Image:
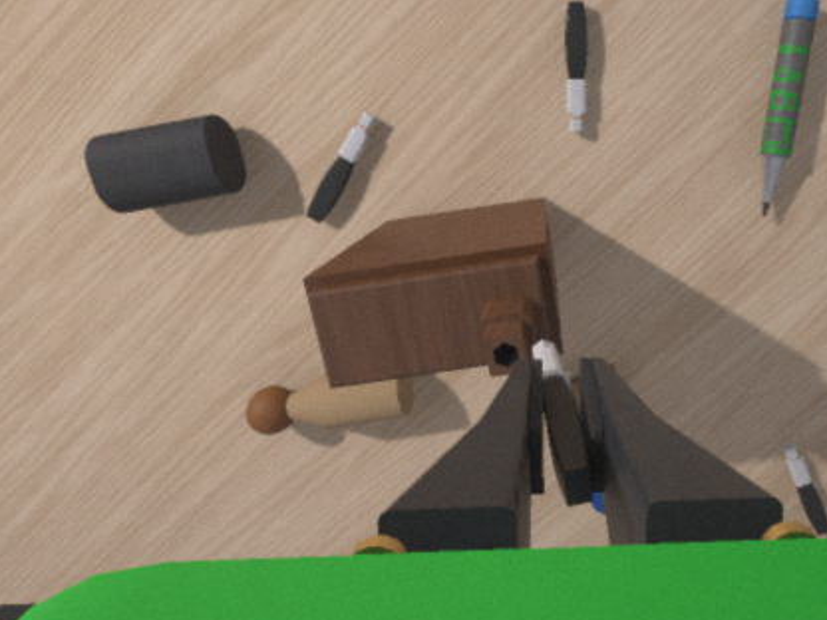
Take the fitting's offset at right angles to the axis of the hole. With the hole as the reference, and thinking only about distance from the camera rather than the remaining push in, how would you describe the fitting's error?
Closer to the camera than the target
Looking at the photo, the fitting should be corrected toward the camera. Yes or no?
No
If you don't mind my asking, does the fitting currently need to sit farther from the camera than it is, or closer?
farther
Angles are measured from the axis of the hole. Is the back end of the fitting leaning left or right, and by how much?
Right, 5°
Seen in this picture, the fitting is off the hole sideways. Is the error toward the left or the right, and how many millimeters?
Toward the right, 9 mm
